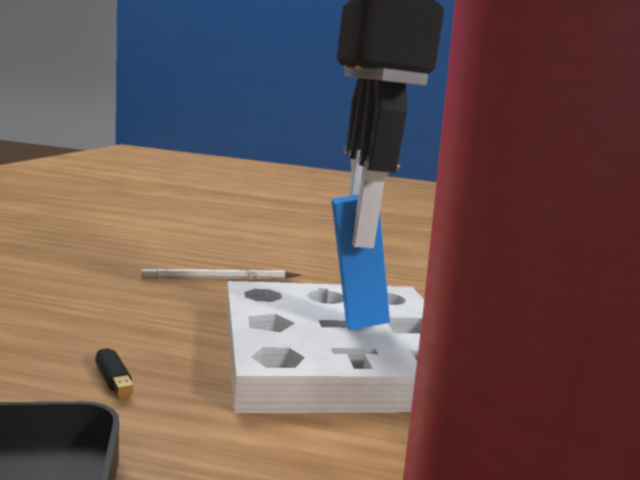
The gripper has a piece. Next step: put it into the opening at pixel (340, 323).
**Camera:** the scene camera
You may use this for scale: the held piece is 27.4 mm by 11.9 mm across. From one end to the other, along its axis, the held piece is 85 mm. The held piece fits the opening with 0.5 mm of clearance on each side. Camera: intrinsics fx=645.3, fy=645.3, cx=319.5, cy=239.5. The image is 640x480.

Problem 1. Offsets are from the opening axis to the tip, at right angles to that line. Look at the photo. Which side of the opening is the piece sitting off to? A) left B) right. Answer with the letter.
B
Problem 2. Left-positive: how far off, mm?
-18 mm
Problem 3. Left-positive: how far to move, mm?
18 mm
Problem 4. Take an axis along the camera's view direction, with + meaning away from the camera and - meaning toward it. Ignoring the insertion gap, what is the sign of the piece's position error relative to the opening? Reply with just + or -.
-
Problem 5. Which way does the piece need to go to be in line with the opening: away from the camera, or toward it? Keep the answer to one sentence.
It needs to go away from the camera.
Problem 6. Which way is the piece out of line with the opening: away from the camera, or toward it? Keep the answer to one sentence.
It is out of line toward the camera.
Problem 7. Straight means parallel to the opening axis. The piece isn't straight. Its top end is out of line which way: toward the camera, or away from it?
toward
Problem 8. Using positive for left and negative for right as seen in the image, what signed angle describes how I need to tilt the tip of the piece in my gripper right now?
11°
